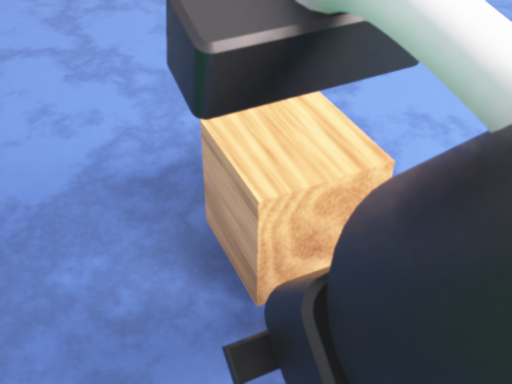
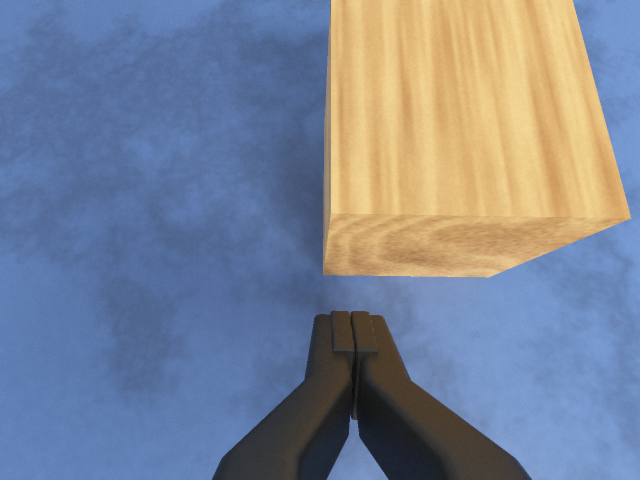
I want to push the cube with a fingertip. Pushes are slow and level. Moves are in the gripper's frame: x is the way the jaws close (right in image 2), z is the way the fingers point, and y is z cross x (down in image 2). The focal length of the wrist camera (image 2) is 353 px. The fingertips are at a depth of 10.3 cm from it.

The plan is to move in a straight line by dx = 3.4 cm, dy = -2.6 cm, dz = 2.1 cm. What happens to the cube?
It slides, and turns counterclockwise by about 15° (seen from above).

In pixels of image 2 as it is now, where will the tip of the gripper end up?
(452, 237)

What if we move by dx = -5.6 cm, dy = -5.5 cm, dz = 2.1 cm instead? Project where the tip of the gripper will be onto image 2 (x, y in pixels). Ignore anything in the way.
(156, 134)

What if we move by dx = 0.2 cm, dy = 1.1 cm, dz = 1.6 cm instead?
(349, 338)

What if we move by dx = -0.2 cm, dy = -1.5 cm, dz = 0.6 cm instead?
(342, 287)

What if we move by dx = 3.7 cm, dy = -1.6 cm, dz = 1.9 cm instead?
(461, 267)

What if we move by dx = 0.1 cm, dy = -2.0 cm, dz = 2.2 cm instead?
(347, 251)
